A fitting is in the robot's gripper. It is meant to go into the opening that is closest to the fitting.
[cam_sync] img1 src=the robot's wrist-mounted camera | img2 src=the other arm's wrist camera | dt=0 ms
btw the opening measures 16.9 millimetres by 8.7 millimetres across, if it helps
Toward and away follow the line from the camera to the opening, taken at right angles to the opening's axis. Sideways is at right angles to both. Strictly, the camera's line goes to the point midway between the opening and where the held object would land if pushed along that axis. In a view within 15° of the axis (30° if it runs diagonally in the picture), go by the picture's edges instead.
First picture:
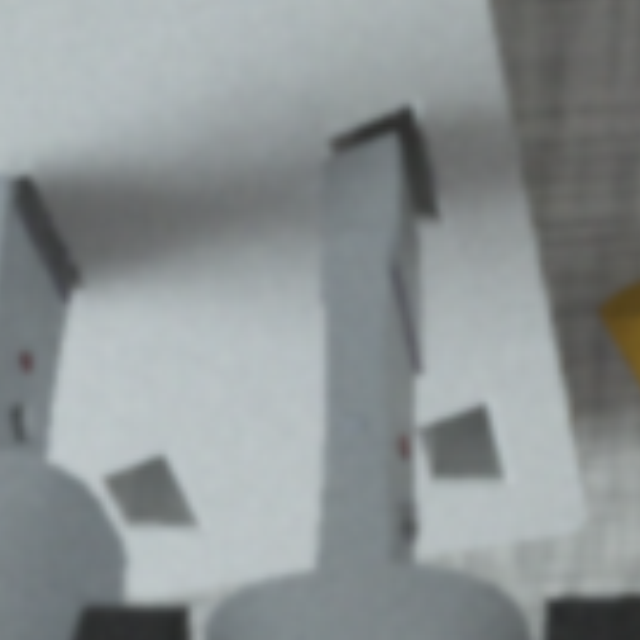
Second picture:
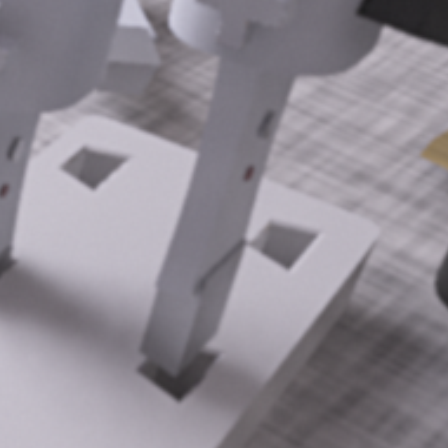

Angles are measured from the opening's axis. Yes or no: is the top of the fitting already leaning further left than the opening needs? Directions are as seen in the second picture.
yes

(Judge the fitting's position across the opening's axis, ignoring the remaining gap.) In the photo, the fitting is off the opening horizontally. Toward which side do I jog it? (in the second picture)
The right side

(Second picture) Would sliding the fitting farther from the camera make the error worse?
Yes

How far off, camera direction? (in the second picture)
1.0 mm too far from the camera.
